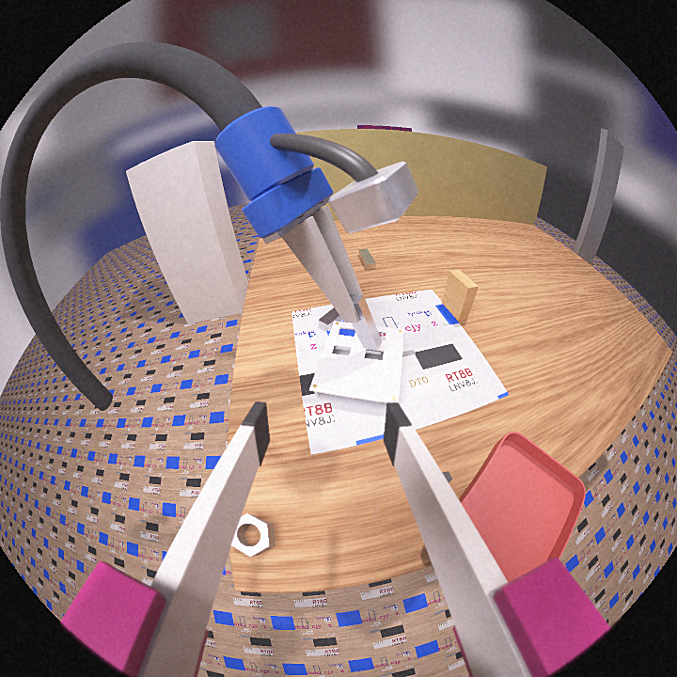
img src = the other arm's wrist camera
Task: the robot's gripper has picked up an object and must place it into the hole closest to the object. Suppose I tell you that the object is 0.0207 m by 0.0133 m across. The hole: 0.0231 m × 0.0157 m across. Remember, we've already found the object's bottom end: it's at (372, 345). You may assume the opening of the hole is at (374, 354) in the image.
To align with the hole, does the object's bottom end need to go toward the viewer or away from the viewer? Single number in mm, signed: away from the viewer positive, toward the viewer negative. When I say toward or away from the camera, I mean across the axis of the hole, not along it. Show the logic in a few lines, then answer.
Bottom at (372, 345), hole at (374, 354)
Gap along the axis ≈ 15.5 mm
Pushed straight in, it lands at (372, 353)
Its miss has a component of 0.9 px away from the viewer
Scale that way ≈ 0.58 px/mm
Offset = 0.9 / 0.58 = 1.6 mm
So: -1.6
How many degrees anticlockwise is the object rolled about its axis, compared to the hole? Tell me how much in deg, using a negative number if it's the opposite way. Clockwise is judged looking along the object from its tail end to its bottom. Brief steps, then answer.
Across its bottom, its midline runs from (365, 344) to (379, 346)
Matched to the hole, that would run from (365, 345) to (380, 344)
So it's rolled about 15° clockwise
So: -15
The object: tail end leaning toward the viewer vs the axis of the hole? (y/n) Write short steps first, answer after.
Bottom at (372, 345)
50 mm back along its center line: (360, 316)
If it were straight, that would be at (374, 314)
The difference has a component of 1.7 px toward the viewer
At about 0.58 px/mm, that's 1.7 / 0.58 = 2.9 mm
Its tail end leans asin(2.9 / 50) = 3° that way, so its bottom points away from the viewer
So: Yes
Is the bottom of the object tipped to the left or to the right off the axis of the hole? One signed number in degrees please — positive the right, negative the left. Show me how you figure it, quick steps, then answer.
Bottom at (372, 345)
50 mm back along its center line: (360, 316)
If it were straight, that would be at (374, 314)
The difference has a component of 14.3 px to the left
At about 0.91 px/mm, that's 14.3 / 0.91 = 15.7 mm
Its tail end leans asin(15.7 / 50) = 18° that way, so its bottom points to the right
So: 18
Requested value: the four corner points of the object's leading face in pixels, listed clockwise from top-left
(367, 340), (381, 342), (378, 350), (364, 348)
